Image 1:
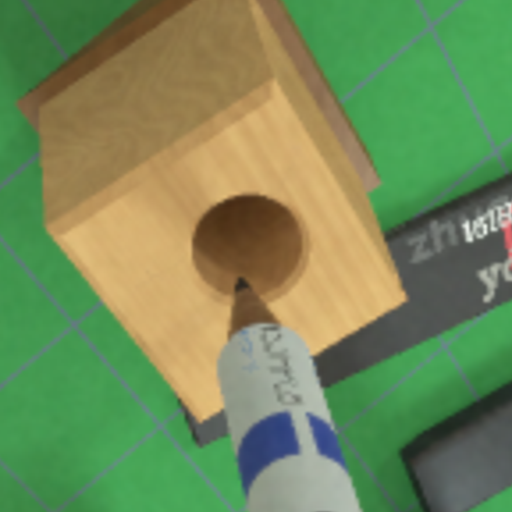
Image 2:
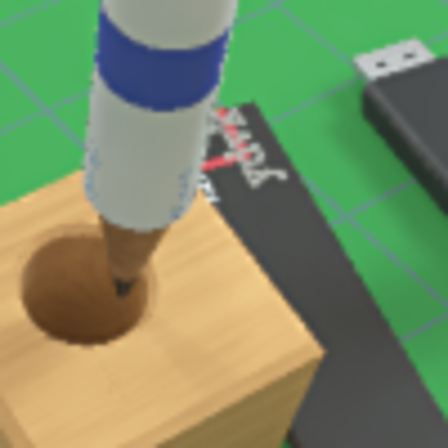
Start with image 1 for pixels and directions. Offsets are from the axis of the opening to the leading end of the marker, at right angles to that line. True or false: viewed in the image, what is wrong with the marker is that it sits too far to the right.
False
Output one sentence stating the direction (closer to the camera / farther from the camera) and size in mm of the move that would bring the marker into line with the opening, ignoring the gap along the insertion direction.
Move it 4.5 mm closer to the camera.
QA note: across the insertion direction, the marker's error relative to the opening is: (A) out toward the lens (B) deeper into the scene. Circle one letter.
B
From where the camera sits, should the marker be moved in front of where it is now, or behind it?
in front
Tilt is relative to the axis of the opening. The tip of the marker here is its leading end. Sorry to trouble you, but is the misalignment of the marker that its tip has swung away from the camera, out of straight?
Yes
